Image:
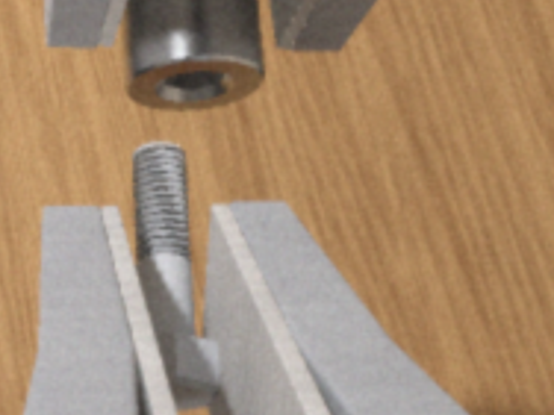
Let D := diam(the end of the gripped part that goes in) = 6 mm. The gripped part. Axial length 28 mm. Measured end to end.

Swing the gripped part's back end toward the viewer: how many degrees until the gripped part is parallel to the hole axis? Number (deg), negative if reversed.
-10
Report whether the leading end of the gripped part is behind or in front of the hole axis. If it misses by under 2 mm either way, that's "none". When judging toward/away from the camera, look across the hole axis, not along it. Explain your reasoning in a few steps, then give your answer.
Tip at x=158, y=154, hole at x=194, y=86
Gap along the axis ≈ 9.9 mm
Pushed straight in, it lands at x=153, y=71
Its miss has a component of 18.8 px toward the viewer
Scale that way ≈ 3.34 px/mm
Offset = 18.8 / 3.34 = 5.6 mm
So: In front
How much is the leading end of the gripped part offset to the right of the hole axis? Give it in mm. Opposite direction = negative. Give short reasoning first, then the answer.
Tip at x=158, y=154, hole at x=194, y=86
Gap along the axis ≈ 9.9 mm
Pushed straight in, it lands at x=153, y=71
Its miss has a component of 39.7 px to the left
Scale that way ≈ 8.9 px/mm
Offset = 39.7 / 8.9 = 4.5 mm
So: -4.5
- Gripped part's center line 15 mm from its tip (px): x=164, y=278
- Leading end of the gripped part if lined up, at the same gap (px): x=200, y=167
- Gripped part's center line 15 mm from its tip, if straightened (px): x=167, y=285
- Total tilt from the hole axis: 10°
